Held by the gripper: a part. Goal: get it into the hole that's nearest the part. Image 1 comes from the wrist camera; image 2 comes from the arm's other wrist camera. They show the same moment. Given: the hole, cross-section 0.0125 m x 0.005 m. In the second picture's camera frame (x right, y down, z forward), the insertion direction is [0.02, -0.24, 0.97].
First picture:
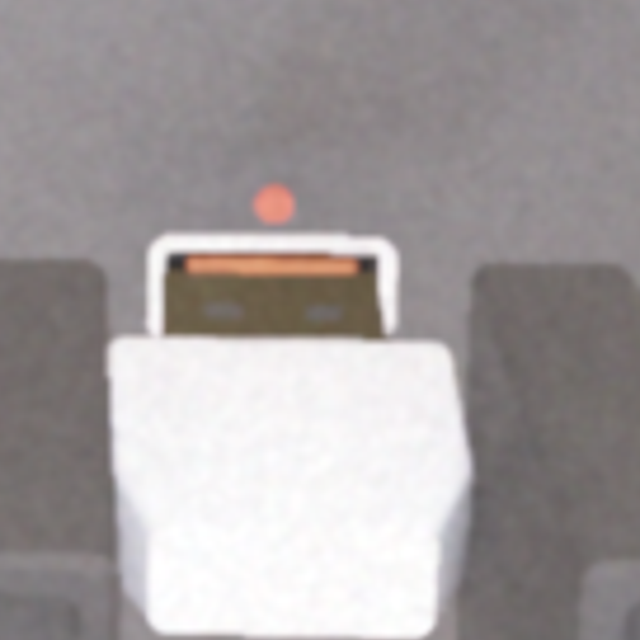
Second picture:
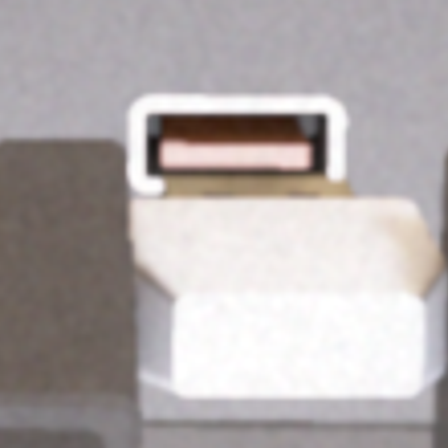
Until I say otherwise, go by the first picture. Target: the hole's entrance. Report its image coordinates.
(271, 290)
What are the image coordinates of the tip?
(268, 308)
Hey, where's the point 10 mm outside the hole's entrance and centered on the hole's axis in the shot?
(280, 353)
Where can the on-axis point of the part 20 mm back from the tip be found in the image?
(282, 469)
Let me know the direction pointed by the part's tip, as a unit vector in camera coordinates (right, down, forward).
[0.05, -0.37, 0.93]
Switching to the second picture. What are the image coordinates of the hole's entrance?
(236, 145)
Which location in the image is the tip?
(253, 211)
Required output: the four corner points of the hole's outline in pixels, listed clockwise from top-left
(143, 108), (332, 110), (330, 182), (141, 181)
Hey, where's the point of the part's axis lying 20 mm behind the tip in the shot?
(280, 290)
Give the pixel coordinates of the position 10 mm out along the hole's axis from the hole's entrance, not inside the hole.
(246, 187)
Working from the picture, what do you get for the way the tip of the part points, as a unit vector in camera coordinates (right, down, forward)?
[0.00, -0.19, 0.98]
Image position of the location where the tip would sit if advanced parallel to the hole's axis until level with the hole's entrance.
(245, 175)
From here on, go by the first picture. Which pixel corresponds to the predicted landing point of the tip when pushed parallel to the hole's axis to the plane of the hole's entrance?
(261, 257)
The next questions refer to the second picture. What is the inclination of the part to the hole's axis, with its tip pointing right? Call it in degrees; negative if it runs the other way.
-1.4
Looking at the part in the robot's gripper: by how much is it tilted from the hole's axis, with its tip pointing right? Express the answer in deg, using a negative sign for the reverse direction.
-1.4
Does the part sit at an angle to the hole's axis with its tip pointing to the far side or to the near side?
far side
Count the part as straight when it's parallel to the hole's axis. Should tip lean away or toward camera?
toward
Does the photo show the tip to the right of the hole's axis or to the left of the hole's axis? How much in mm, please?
0.2 mm right
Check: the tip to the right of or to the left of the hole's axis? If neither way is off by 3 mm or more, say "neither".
neither
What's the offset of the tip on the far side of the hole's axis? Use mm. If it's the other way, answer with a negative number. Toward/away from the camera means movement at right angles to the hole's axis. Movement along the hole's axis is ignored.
2.1
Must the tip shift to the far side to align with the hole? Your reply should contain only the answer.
no
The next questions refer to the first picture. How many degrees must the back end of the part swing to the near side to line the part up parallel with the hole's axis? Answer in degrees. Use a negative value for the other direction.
3.2
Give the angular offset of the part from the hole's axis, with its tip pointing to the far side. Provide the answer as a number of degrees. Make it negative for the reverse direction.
-3.2
